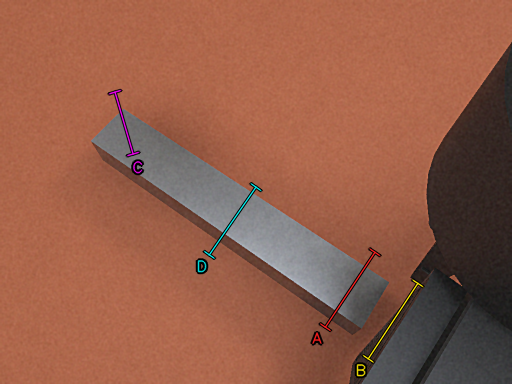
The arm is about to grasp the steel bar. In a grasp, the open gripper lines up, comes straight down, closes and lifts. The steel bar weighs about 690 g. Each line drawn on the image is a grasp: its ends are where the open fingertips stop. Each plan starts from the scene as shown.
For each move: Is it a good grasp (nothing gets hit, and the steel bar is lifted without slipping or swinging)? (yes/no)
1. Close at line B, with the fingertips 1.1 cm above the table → no
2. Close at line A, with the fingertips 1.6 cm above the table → no
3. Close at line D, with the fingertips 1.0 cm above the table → yes
